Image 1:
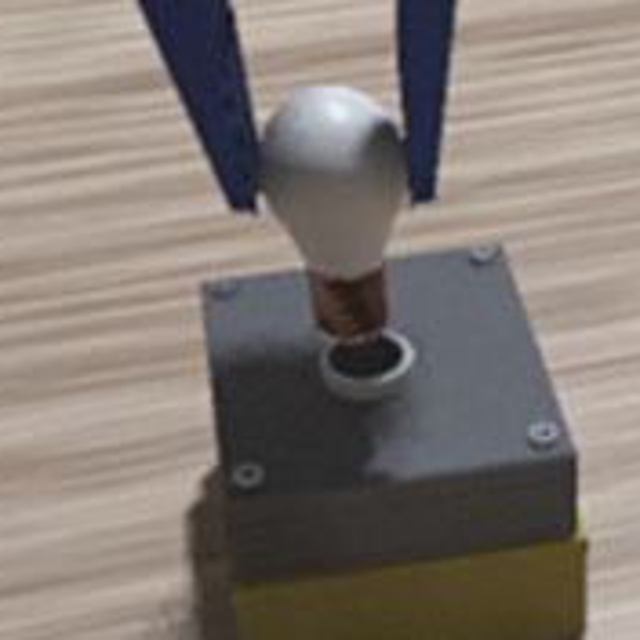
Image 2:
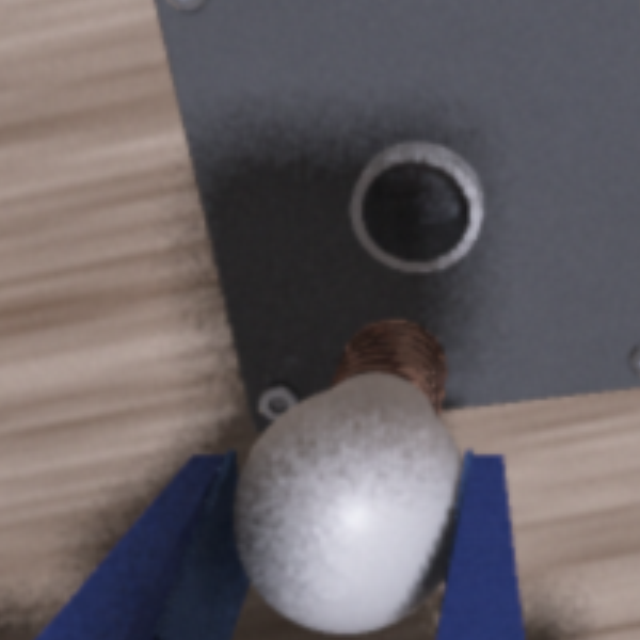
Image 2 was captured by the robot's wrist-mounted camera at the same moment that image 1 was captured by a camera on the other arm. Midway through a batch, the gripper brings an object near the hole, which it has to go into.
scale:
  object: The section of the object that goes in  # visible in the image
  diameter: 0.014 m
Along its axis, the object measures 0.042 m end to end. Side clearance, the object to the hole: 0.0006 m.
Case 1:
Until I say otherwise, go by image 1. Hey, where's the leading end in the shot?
(352,321)
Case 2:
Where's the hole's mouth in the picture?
(366,356)
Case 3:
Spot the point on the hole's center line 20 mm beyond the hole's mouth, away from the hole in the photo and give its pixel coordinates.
(355,265)
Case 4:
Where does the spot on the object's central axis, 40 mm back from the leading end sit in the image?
(326,108)
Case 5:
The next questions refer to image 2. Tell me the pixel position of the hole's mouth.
(415,212)
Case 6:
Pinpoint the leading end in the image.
(395,364)
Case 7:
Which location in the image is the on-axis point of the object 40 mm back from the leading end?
(335,570)
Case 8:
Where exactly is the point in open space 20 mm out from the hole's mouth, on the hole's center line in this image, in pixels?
(393,275)
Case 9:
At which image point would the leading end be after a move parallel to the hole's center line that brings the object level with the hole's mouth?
(414,303)
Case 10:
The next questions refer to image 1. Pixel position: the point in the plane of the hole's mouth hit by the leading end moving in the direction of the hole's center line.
(362,399)
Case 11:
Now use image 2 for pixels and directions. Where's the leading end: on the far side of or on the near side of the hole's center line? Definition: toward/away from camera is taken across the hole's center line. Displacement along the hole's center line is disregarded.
far side
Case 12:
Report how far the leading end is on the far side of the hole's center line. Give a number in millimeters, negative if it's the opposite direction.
+13.3
